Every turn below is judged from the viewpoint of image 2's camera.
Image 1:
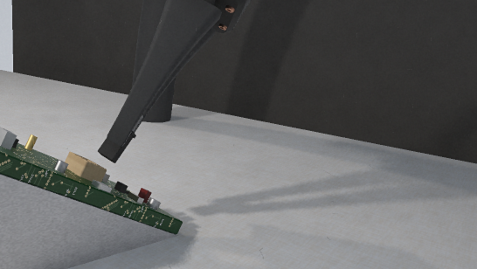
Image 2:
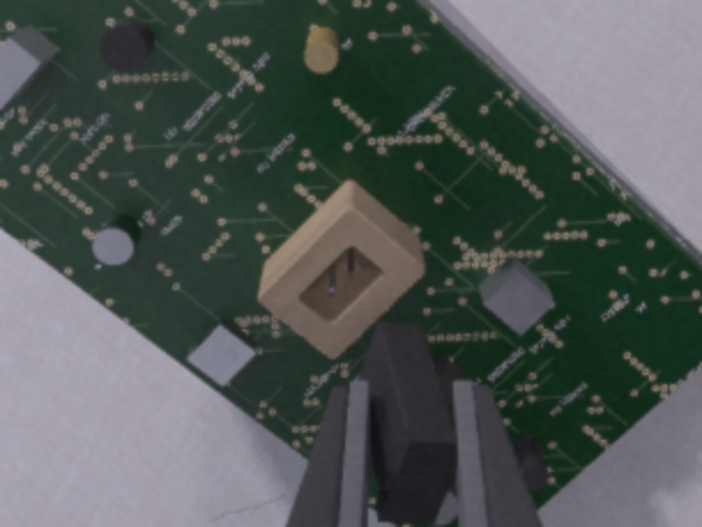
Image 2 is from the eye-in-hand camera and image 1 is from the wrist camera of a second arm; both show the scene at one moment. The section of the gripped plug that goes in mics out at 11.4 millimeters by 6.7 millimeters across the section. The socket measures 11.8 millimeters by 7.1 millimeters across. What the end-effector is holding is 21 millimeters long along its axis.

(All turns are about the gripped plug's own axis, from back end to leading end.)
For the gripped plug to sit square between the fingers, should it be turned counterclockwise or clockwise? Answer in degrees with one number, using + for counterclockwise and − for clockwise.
19
